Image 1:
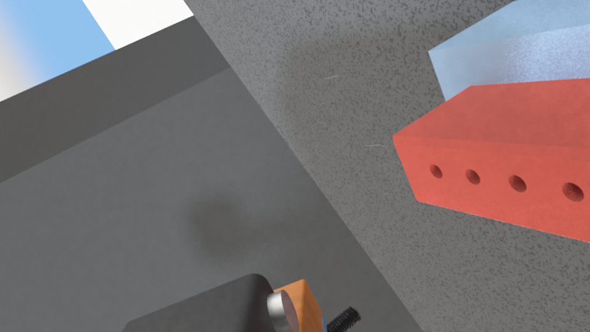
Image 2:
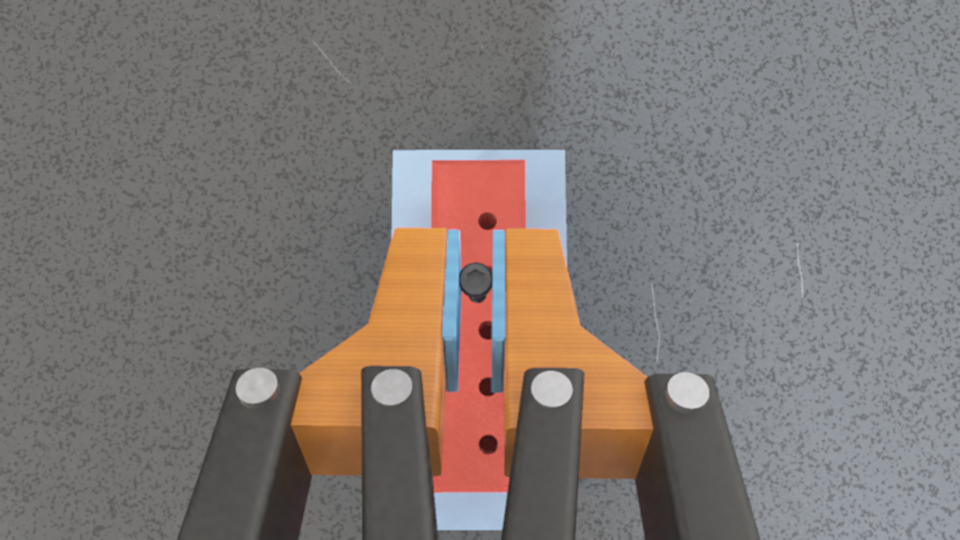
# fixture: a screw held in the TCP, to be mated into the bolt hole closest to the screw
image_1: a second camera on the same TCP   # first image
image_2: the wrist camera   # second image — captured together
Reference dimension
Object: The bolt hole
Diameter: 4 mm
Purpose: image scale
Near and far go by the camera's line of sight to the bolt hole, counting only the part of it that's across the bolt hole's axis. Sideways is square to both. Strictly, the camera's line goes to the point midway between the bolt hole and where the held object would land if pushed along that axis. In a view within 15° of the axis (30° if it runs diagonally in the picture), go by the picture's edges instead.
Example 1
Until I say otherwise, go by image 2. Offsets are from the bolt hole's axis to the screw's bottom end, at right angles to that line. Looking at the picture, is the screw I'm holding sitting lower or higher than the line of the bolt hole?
higher
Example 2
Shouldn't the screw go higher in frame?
No
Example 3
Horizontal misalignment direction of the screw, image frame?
left
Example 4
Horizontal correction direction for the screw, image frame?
right
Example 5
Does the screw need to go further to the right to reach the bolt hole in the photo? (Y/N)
Y
